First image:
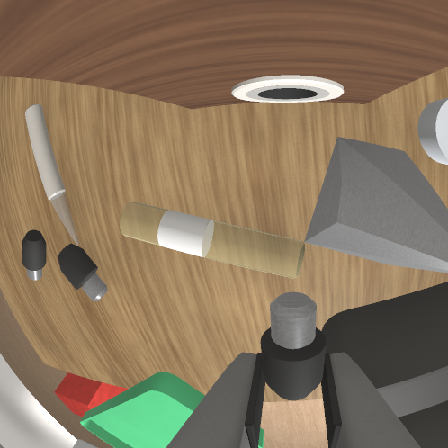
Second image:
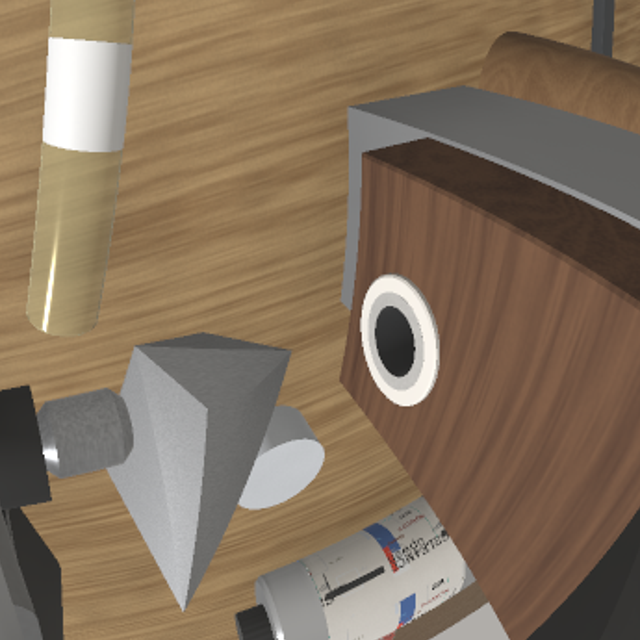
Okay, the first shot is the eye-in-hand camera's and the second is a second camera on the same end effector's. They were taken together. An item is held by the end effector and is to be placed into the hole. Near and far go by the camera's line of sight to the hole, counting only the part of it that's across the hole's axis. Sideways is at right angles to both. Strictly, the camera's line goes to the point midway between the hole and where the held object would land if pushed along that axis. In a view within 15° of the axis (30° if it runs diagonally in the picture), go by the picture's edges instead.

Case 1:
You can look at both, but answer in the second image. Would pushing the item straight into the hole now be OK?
No. Tilt the item's rear end 4° toward the top of the picture and 5° away from the viewer, pivoting on its tip. Move the item 0.8 mm toward the top of the picture. Then guide it straight in.
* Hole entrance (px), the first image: x=287, y=94
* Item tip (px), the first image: x=293, y=299
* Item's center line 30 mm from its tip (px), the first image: x=293, y=376
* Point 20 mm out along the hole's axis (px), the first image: x=288, y=181
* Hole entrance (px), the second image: x=394, y=341
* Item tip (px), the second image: x=126, y=422
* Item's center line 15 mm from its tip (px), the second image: x=34, y=444
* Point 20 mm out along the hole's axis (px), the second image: x=304, y=373
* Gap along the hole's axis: 51.8 mm
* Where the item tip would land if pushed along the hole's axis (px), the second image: x=394, y=346
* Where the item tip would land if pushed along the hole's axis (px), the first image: x=291, y=93
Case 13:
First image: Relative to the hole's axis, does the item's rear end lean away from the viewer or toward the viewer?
Toward
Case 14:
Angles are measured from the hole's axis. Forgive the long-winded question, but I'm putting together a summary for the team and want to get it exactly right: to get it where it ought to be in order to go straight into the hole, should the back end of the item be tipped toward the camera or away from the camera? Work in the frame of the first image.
Away
